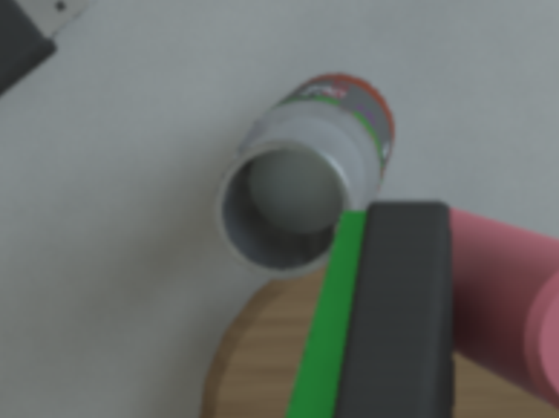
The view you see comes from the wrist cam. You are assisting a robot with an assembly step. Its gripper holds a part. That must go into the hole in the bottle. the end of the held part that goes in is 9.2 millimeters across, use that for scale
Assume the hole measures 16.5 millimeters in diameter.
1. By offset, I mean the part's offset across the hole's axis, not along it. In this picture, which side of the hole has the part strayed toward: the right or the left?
It has strayed toward the right.
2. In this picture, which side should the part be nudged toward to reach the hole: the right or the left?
It should be nudged toward the left.
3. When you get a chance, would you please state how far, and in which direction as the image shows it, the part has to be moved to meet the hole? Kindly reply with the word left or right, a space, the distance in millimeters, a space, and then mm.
left 8.6 mm
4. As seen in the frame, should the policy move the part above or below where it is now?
Above
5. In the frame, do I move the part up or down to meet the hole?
up
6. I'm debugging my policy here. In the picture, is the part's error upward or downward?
Downward
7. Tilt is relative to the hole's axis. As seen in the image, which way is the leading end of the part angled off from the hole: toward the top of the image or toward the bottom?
bottom
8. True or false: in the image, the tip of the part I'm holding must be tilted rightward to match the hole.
True
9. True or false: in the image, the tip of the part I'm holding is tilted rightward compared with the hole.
False
